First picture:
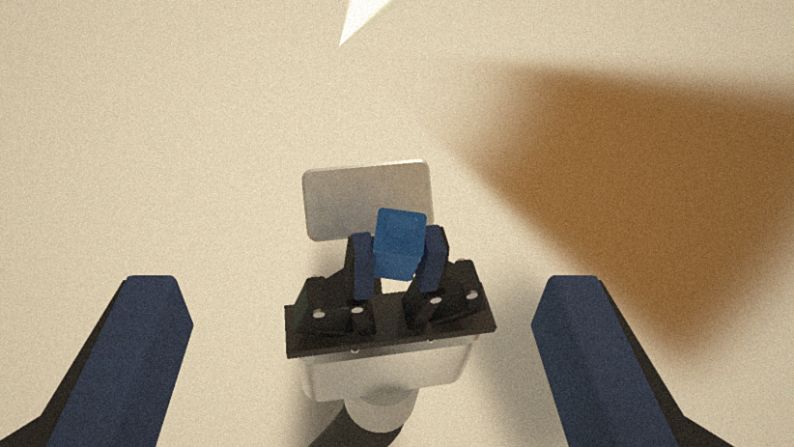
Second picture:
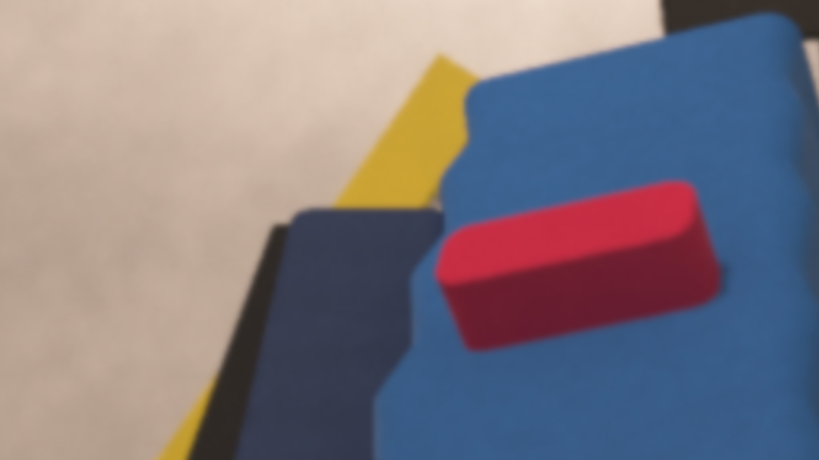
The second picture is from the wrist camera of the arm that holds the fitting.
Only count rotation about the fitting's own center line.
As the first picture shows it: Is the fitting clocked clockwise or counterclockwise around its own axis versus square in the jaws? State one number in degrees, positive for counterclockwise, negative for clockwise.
-16
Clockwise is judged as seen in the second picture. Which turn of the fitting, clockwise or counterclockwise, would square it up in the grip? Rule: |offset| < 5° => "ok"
clockwise
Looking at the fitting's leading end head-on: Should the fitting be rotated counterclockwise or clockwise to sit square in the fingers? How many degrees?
counterclockwise, 16°
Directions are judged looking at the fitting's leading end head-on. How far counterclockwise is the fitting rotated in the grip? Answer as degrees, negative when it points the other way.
-16
